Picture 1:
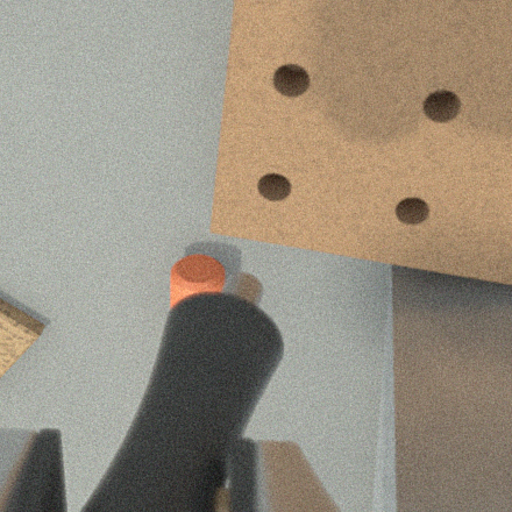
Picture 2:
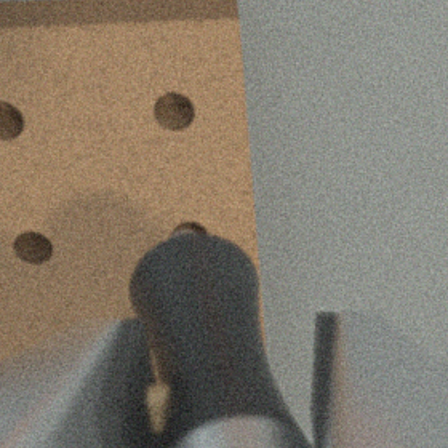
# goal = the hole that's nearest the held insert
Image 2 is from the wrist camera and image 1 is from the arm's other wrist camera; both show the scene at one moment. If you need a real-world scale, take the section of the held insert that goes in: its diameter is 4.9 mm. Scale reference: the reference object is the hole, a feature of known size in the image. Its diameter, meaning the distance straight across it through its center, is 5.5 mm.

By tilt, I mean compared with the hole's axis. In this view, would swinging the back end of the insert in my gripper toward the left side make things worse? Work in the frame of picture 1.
Yes
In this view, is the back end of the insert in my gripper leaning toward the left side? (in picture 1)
Yes
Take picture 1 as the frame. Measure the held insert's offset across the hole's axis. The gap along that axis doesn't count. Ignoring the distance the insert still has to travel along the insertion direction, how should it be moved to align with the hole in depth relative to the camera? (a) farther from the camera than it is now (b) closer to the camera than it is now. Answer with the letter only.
a
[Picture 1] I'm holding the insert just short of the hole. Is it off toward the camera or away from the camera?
It's off toward the camera.
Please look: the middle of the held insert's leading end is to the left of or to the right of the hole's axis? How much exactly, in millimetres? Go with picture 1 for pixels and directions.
Left, 1 mm
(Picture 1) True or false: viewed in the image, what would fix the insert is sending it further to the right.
True
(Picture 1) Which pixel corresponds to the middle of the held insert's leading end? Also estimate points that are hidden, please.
(244, 287)
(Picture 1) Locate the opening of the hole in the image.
(274, 187)
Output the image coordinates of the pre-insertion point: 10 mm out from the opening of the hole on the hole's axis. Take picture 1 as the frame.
(266, 225)
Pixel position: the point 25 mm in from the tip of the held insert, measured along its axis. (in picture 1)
(178, 453)
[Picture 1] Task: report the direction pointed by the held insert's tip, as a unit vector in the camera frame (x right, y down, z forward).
[0.21, -0.52, 0.83]
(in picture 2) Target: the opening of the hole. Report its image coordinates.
(174, 112)
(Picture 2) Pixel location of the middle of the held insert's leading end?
(185, 247)
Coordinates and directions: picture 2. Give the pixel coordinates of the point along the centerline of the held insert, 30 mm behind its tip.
(222, 409)
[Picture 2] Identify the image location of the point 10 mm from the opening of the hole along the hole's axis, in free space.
(173, 146)
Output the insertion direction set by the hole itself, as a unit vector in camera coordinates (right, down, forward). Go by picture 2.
[-0.14, -0.65, 0.75]
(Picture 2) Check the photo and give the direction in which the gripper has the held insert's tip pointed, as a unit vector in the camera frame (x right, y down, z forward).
[-0.25, -0.63, 0.73]
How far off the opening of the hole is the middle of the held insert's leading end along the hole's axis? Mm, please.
28 mm
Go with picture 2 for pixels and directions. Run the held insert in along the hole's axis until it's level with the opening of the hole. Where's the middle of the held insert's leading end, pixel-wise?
(185, 139)
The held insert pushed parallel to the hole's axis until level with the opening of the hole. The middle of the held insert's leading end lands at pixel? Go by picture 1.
(271, 165)
